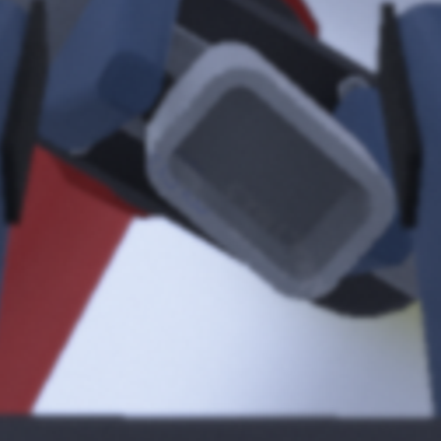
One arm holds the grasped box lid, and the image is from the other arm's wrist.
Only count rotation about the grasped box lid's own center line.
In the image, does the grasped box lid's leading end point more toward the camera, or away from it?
toward

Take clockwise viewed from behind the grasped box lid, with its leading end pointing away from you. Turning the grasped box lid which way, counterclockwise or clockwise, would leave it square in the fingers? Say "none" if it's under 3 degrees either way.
clockwise

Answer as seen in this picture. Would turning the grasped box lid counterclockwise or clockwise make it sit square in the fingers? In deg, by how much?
counterclockwise, 10 degrees
